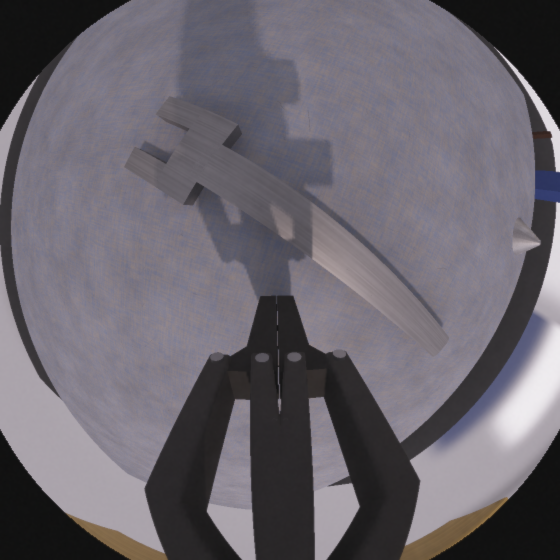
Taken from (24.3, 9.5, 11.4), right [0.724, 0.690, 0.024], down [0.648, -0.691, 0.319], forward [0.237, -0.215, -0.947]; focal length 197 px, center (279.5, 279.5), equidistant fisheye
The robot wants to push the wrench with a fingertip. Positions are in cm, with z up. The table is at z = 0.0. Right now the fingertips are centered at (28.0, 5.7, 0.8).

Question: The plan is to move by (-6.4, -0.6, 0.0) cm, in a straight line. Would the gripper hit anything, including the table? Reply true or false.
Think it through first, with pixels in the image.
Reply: Path of the gripper's tip: (276, 307) to (189, 244)
Height above the table: 0.8 cm to 0.8 cm
Nothing is in the way.
Answer: false
